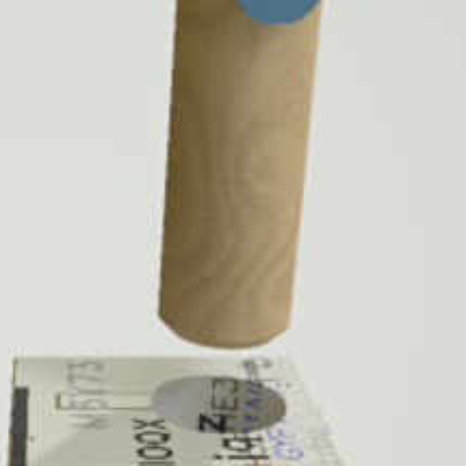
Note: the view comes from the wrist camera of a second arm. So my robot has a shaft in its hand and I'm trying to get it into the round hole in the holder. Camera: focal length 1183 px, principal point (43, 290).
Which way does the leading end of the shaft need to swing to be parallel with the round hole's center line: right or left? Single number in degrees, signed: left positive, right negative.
-1

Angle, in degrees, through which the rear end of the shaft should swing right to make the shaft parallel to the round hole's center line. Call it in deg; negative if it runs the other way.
-1

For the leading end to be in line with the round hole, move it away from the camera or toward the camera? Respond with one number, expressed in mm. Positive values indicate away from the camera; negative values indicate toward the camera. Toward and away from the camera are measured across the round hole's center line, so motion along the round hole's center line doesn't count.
-5

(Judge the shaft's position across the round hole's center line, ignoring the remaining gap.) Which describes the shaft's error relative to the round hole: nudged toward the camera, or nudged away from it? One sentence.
It's nudged away from the camera.
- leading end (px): (222, 329)
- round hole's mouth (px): (217, 403)
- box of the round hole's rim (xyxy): [149, 375, 286, 434]
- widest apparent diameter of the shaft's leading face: 104 px
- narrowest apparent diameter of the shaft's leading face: 38 px
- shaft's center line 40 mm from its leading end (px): (244, 46)
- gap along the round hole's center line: 9 mm
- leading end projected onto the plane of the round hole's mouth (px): (219, 389)
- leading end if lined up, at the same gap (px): (220, 341)
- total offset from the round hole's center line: 5 mm
